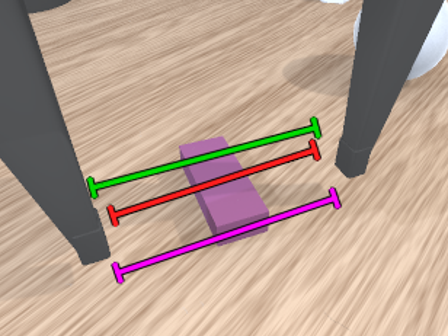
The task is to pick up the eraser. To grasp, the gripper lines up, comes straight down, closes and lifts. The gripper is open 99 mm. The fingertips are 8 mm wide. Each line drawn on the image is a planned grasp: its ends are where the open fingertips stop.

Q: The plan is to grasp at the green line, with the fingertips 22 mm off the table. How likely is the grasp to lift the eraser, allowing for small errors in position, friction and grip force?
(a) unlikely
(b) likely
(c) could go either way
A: a
